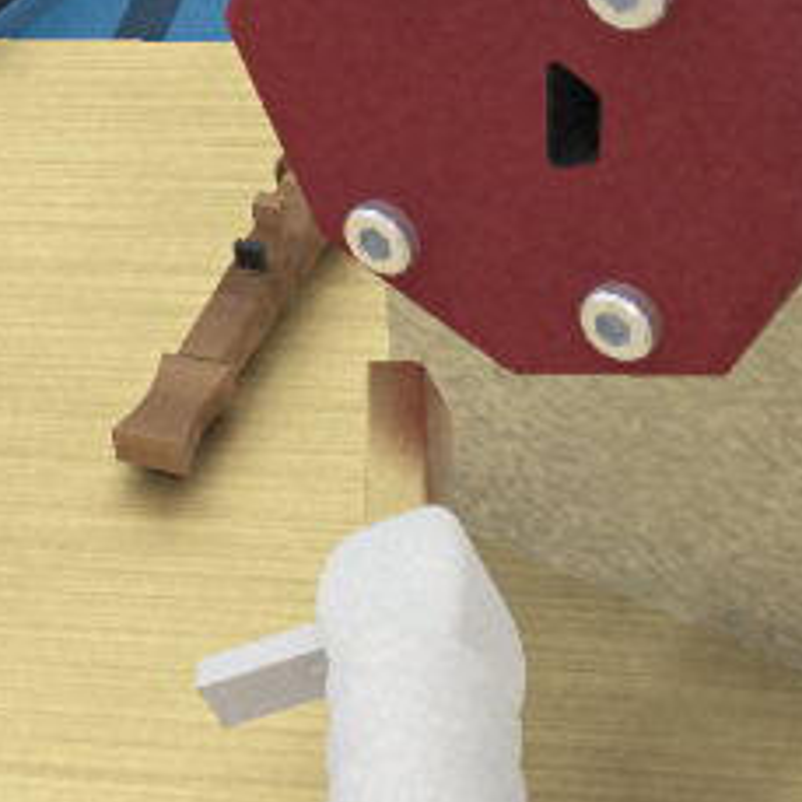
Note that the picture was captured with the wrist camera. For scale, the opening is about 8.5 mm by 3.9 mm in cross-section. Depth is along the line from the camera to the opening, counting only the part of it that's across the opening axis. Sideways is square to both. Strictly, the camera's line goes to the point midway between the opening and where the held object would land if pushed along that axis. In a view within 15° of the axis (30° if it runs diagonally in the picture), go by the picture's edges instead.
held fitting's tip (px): (414, 398)
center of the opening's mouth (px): (573, 121)
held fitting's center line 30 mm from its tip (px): (426, 763)
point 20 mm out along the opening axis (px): (416, 281)
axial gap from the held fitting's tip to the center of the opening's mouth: 29 mm
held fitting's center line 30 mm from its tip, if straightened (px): (111, 725)
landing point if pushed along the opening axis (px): (646, 148)
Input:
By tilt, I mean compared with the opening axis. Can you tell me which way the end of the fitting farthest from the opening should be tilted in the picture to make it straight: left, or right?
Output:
Left
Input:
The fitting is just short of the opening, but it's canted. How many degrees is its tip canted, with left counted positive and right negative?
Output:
+25°
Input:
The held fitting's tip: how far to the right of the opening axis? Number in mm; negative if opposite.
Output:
5
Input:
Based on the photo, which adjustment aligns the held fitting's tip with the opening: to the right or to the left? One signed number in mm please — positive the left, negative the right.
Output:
5
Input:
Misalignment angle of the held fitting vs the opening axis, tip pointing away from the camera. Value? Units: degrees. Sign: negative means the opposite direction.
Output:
24
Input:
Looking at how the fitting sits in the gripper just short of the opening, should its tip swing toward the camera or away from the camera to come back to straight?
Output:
Its tip should swing 24° toward the camera.
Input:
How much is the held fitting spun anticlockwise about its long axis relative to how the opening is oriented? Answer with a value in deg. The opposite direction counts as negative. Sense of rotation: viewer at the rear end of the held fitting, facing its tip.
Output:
22
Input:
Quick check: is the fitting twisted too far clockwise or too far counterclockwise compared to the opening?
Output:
counterclockwise
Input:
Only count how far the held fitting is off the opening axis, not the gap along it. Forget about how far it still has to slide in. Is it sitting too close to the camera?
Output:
Yes
